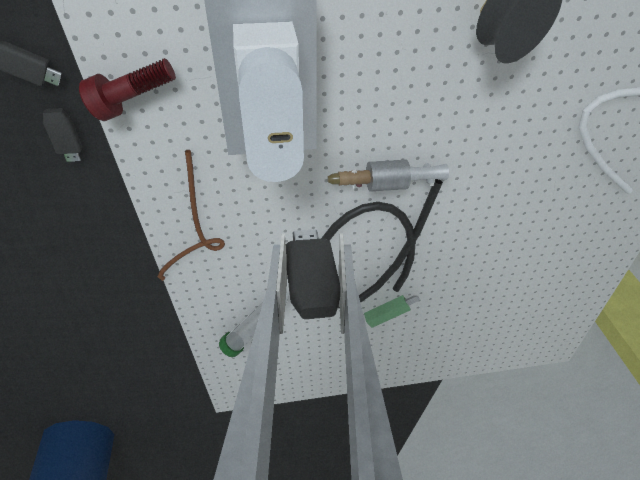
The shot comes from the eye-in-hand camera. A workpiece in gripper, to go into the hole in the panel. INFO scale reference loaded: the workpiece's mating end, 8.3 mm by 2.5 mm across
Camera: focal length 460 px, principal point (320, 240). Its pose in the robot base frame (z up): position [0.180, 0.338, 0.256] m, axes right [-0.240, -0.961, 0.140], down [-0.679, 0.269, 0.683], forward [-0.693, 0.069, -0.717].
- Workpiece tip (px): (304, 232)
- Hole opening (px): (280, 137)
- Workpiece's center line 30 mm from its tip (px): (317, 304)
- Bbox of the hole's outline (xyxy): [270, 134, 290, 141]
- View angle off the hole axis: 31°
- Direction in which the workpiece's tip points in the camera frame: [-0.14, -0.68, 0.72]
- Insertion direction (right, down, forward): [-0.14, -0.68, 0.72]
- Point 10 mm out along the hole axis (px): (282, 150)
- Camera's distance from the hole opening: 20.4 cm
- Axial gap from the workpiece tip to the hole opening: 65.4 mm
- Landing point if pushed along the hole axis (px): (287, 129)

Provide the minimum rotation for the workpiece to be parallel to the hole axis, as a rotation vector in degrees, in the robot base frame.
[0, 0, 0]

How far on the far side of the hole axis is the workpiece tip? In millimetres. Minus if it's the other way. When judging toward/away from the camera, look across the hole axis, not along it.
-3.5

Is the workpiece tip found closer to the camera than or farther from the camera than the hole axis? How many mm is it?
Closer, 3.5 mm

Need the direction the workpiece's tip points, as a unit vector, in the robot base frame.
[0.00, 0.00, -1.00]

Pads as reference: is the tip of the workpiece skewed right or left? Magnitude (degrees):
Left, 8°

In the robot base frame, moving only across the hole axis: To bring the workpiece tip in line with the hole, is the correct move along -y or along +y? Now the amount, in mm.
+y, 3.9 mm
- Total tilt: 0°
